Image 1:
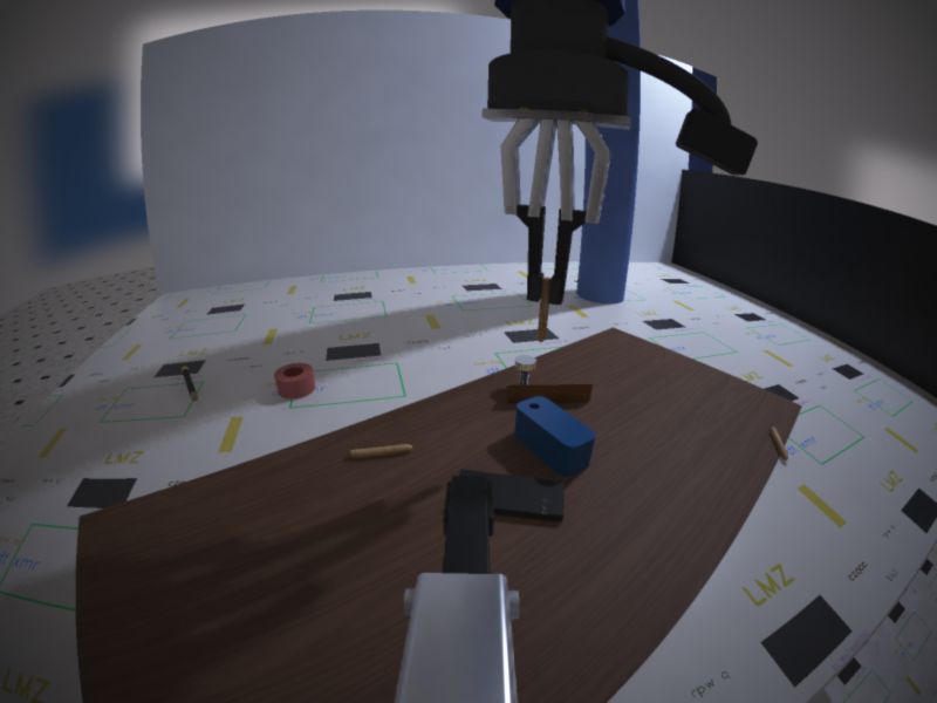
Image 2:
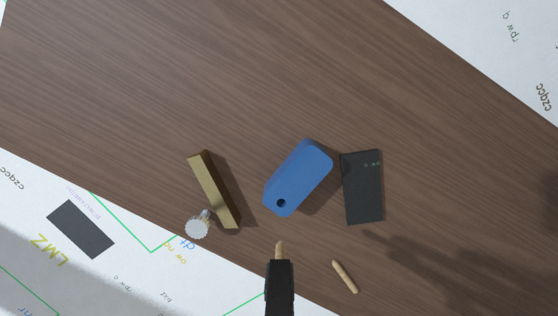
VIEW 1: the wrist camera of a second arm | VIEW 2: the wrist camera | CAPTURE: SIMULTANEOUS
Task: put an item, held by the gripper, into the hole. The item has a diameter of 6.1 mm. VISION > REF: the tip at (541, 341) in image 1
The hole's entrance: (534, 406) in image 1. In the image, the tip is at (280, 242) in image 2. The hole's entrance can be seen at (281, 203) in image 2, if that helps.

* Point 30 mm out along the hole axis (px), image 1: (538, 369)
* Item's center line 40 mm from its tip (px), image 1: (546, 283)
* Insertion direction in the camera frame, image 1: [-0.02, 0.91, 0.42]
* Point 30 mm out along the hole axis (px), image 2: (281, 223)
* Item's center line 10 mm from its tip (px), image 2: (280, 253)
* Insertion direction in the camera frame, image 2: [0.01, -0.29, 0.96]
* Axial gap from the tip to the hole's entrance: 51 mm
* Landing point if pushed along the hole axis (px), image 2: (281, 203)
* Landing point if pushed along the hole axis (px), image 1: (534, 406)
